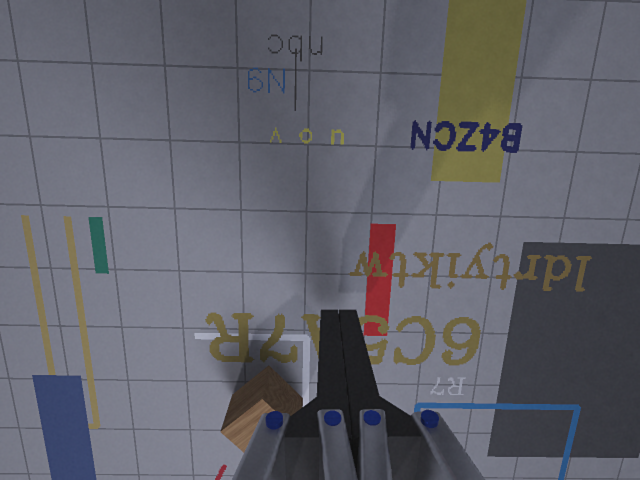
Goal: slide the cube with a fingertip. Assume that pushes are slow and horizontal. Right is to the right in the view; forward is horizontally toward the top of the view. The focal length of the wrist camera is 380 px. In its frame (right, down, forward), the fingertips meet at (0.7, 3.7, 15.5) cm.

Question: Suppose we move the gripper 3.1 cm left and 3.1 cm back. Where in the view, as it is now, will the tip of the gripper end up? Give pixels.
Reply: (264, 396)

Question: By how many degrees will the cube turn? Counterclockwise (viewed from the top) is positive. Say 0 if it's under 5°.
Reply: 32

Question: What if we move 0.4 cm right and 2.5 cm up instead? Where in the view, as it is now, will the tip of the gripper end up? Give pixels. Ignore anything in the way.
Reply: (355, 367)

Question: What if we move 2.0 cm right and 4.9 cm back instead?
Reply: (381, 431)
